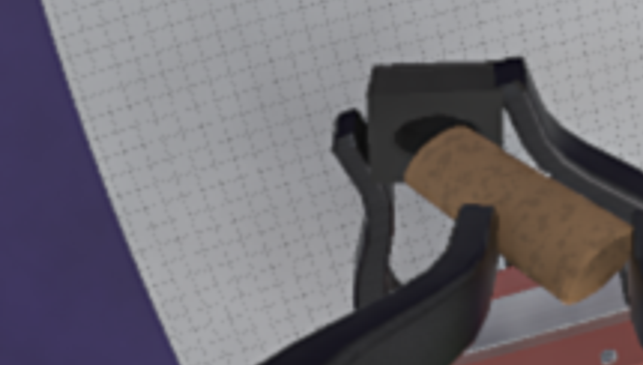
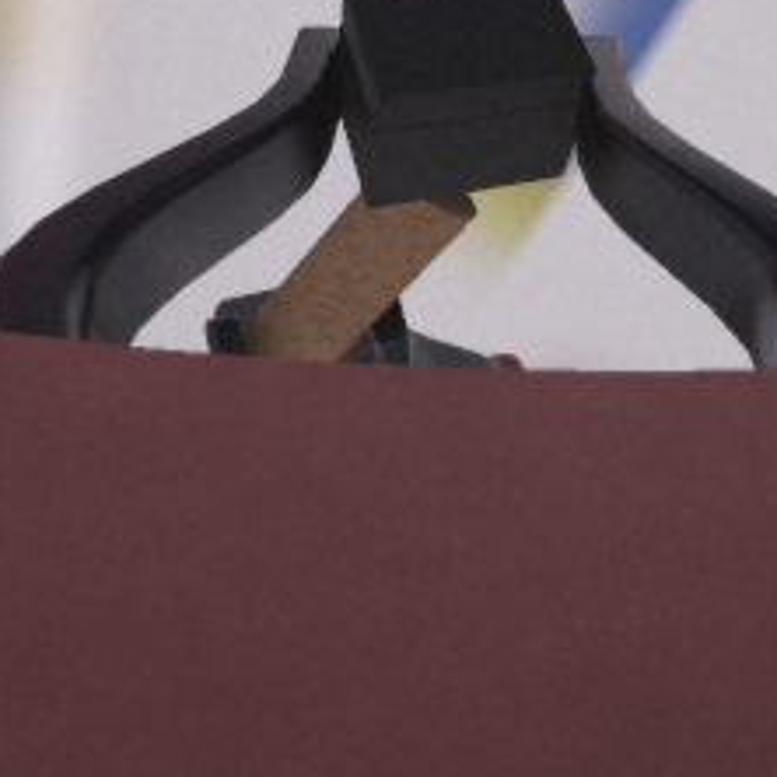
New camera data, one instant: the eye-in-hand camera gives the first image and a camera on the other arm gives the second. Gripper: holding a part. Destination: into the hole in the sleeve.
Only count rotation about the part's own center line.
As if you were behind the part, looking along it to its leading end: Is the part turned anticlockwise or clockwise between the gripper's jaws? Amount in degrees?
27 degrees anticlockwise
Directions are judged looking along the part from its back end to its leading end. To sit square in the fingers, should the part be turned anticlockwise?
No
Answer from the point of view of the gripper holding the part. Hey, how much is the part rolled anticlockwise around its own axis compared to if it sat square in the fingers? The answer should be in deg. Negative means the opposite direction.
+27
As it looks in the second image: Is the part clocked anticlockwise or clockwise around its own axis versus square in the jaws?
Clockwise
